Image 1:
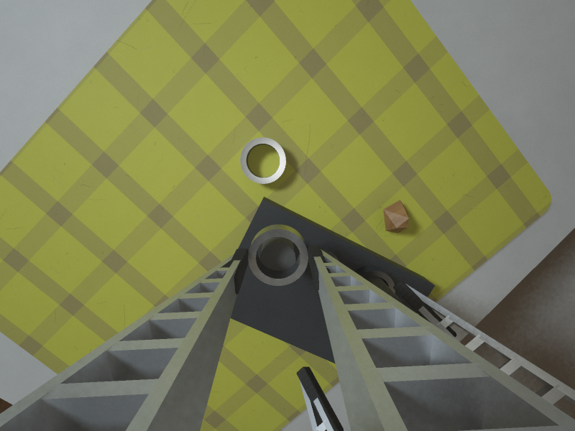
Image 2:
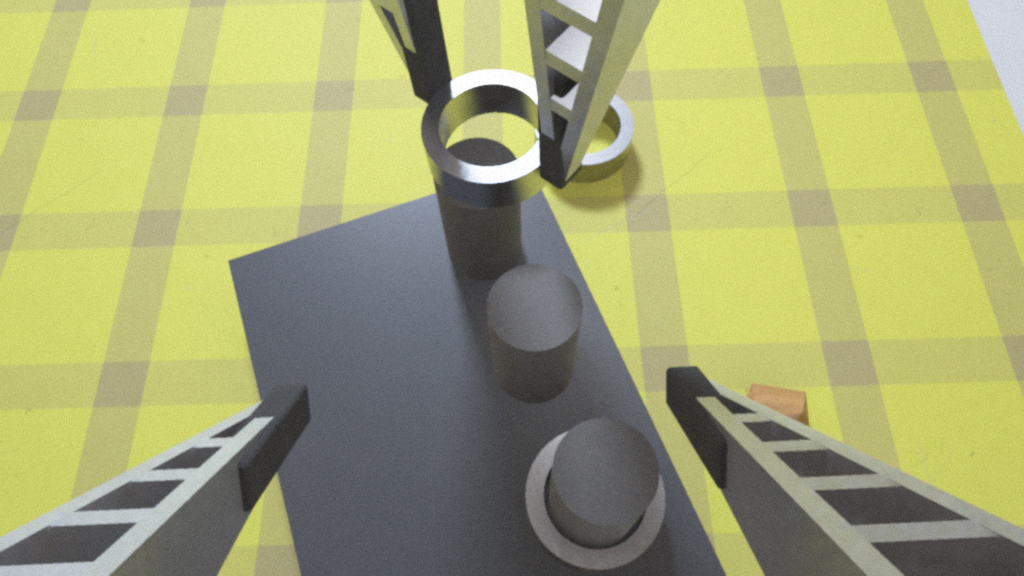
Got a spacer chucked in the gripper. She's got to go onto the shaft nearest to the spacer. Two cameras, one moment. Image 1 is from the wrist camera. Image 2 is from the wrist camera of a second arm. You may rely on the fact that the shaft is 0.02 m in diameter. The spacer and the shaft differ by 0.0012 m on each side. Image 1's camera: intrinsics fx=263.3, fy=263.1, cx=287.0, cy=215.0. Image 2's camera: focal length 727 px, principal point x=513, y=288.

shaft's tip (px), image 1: x=277, y=259
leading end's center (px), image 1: x=278, y=251
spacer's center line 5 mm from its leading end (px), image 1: x=278, y=254
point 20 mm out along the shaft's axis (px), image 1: x=277, y=274
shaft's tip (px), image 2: x=476, y=172
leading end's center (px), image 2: x=494, y=151
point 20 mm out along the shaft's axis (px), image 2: x=469, y=115
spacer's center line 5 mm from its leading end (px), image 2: x=492, y=138
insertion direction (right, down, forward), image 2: [0.02, 0.44, 0.90]
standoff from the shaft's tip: 2.4 mm
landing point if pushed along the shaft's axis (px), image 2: x=494, y=158
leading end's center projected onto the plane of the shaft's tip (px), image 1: x=278, y=249

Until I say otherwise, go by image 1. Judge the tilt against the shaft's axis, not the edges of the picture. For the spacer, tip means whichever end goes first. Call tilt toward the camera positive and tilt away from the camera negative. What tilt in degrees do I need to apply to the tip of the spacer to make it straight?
-2°

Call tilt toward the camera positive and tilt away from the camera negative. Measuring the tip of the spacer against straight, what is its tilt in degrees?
+2°

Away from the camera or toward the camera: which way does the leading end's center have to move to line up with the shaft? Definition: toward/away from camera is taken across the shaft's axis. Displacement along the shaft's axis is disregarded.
away

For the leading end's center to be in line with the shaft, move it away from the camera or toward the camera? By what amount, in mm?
away, 5.7 mm
